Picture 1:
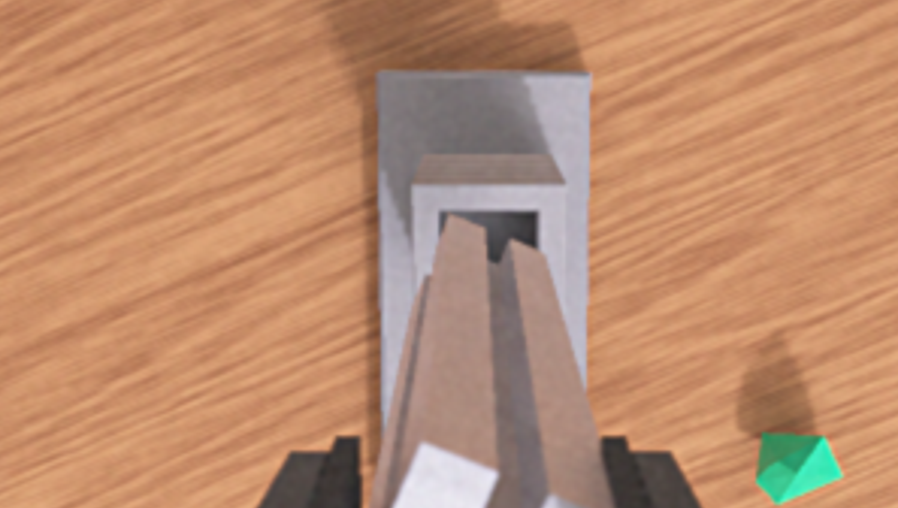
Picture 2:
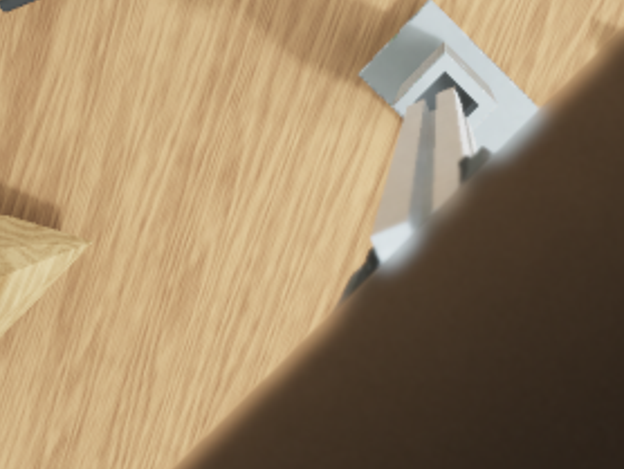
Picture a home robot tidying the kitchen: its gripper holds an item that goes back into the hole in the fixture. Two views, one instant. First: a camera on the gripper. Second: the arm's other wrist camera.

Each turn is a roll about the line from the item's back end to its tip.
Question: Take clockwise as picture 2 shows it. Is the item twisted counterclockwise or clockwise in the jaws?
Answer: Clockwise
